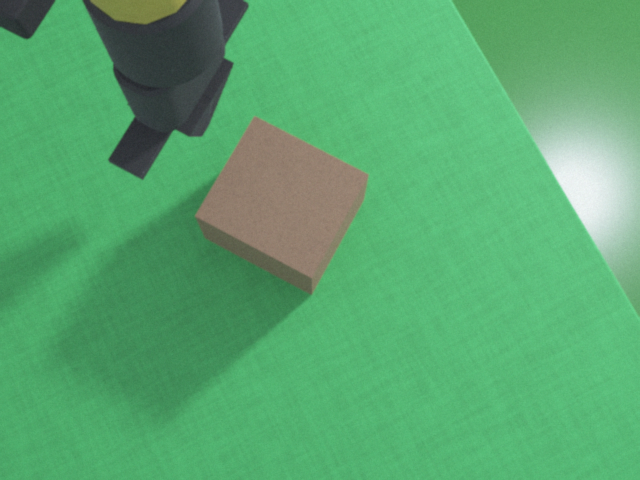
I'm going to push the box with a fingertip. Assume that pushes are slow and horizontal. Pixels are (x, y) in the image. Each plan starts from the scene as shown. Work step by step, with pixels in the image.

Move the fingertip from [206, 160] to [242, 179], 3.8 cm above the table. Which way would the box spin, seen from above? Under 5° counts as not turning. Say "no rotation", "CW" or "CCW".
Center of mass: [283, 207]
Looking along the push, its line passes 0.1 cm left of the center of mass.
That leaves almost no lever to turn it.
Answer: no rotation

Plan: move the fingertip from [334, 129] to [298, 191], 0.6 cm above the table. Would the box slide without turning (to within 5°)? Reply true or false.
Center of mass: [283, 207]
The line of the push goes through the center of mass.
That leaves almost no lever to turn it.
Answer: true
